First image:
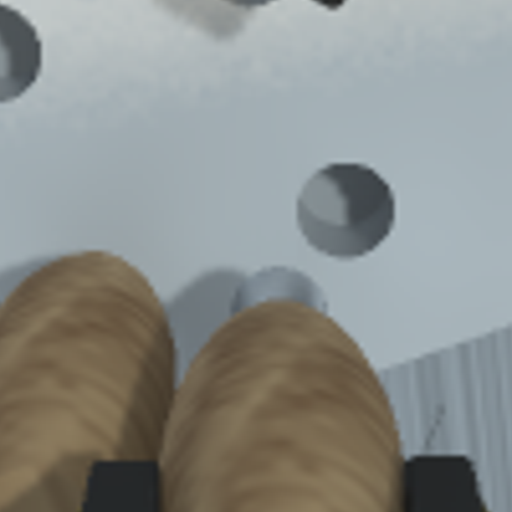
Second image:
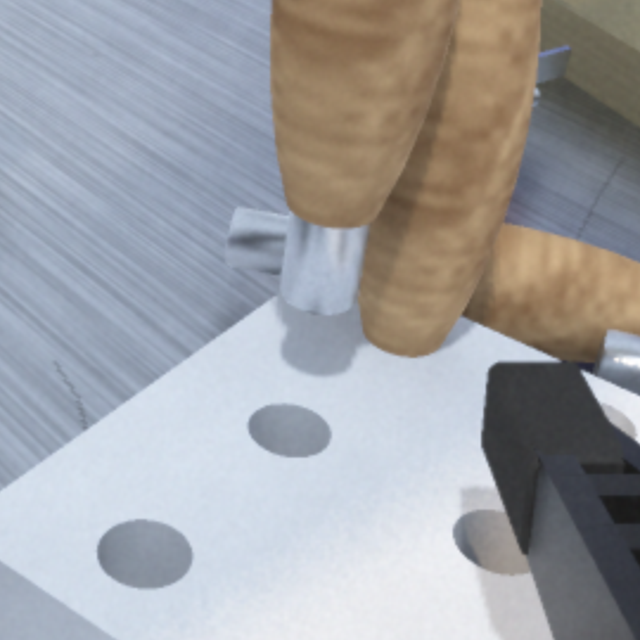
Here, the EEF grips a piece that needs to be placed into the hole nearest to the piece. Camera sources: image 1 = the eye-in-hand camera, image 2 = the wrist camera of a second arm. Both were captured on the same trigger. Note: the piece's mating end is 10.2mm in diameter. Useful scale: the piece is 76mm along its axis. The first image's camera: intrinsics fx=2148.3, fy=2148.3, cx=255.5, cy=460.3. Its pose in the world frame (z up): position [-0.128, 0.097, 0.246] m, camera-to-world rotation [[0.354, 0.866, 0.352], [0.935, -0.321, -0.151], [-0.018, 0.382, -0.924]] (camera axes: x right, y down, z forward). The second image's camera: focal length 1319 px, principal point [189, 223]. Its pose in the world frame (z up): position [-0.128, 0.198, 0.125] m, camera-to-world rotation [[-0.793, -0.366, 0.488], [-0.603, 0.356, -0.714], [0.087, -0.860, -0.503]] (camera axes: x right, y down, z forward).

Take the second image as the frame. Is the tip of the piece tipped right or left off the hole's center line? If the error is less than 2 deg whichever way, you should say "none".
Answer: none
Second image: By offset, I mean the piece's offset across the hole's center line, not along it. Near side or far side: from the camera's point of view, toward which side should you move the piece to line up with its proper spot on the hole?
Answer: Near side
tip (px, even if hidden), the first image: [279, 312]
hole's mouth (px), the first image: [345, 210]
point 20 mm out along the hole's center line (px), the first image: [349, 265]
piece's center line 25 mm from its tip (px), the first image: [280, 396]
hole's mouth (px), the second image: [289, 429]
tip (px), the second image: [318, 293]
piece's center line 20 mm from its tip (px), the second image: [339, 156]
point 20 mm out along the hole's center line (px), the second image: [310, 300]
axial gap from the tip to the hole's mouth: 15.0 mm
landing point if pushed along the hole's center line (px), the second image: [303, 386]
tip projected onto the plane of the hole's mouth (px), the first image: [280, 269]
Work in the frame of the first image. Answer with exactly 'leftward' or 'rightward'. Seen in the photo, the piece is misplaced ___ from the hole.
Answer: leftward
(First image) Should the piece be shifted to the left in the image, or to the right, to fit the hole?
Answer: It should be shifted to the right.
